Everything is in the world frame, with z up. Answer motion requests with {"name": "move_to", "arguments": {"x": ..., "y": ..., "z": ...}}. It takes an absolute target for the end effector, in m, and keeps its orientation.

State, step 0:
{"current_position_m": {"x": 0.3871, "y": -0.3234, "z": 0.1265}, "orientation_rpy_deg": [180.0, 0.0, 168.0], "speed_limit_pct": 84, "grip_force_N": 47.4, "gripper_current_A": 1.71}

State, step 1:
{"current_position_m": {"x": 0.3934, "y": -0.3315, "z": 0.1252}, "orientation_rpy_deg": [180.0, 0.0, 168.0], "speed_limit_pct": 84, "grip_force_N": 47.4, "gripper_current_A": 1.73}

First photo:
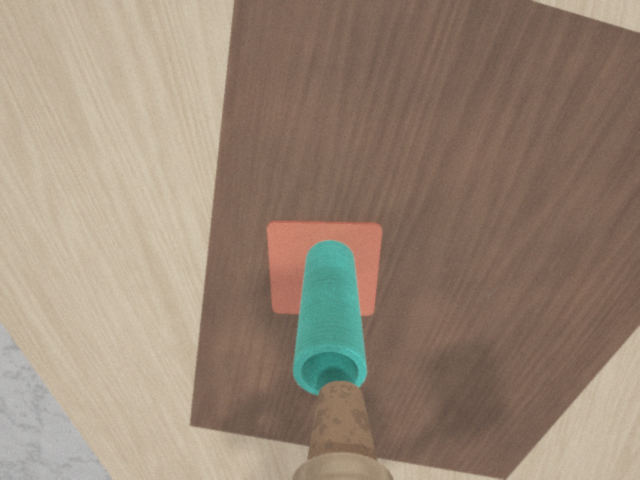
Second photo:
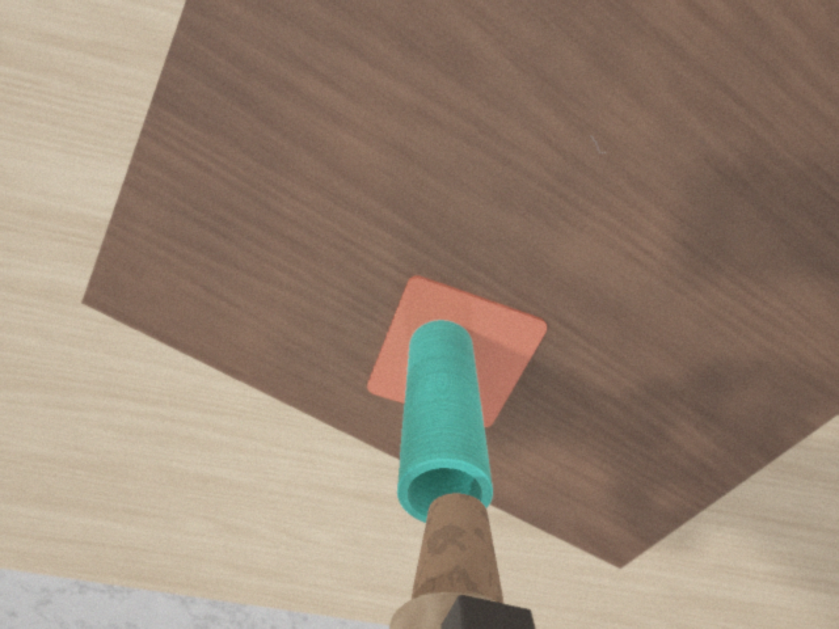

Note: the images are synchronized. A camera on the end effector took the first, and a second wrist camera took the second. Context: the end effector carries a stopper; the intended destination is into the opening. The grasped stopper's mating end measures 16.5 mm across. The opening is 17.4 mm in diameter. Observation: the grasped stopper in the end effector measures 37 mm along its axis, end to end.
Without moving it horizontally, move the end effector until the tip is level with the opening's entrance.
{"name": "move_to", "arguments": {"x": 0.3934, "y": -0.3315, "z": 0.1180}}
